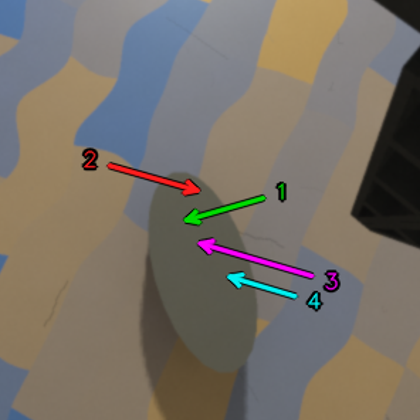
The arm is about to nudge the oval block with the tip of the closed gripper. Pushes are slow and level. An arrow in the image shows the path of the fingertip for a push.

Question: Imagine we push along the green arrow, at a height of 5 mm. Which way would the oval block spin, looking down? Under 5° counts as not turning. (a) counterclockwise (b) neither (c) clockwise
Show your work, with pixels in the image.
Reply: The push goes from (263, 198) to (186, 220).
In the image, it goes mostly left.
The center of mass is at (199, 266).
The push's line passes above the center of mass.
Pushing left, above the center of mass, turns it counterclockwise.
Answer: a
